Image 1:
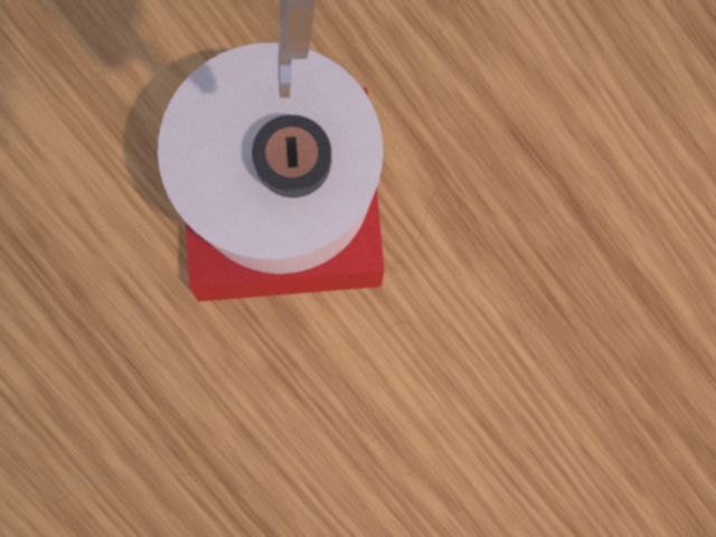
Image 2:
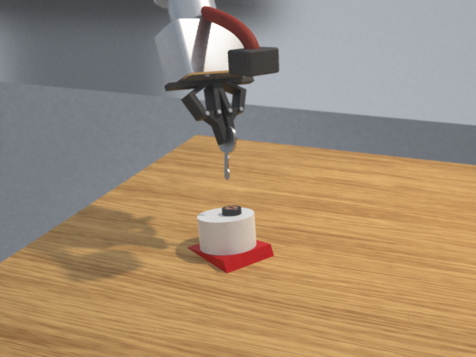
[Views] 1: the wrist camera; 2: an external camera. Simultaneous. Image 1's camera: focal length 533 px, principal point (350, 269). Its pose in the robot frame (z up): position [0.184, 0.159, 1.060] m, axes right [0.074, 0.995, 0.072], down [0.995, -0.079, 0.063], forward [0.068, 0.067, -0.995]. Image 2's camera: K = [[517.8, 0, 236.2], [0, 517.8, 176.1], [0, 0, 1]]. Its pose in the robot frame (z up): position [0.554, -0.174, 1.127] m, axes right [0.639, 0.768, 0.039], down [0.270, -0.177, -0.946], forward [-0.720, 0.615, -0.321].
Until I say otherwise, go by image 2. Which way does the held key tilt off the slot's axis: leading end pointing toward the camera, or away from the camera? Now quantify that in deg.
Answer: 3° toward
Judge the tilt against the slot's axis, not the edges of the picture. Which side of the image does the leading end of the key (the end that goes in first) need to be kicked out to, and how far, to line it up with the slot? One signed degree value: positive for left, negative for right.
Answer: -4°
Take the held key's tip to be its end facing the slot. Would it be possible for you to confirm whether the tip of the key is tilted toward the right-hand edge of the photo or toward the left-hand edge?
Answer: It is tilted toward the left-hand edge.
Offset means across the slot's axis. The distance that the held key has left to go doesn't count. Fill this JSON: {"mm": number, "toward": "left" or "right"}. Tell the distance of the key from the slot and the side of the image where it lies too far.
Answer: {"mm": 2.0, "toward": "left"}
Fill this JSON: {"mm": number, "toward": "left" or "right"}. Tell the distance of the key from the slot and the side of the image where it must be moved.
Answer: {"mm": 2.0, "toward": "right"}
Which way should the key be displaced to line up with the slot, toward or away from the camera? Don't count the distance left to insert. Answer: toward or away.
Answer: toward
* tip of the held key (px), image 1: (283, 87)
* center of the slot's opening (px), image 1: (291, 152)
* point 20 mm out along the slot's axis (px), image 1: (287, 122)
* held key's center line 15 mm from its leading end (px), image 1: (285, 49)
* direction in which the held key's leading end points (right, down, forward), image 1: [-0.15, 0.12, 0.98]
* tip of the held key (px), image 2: (227, 179)
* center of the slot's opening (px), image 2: (231, 207)
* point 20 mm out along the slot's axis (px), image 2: (229, 189)
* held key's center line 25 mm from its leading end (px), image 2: (227, 156)
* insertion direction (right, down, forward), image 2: [0.08, 0.98, 0.19]
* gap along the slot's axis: 30.0 mm
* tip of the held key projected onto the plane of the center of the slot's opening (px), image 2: (229, 207)
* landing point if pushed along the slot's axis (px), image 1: (291, 139)
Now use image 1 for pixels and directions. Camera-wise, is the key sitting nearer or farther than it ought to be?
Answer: farther
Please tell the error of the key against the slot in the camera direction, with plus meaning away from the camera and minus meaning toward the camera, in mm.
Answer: +3.3 mm
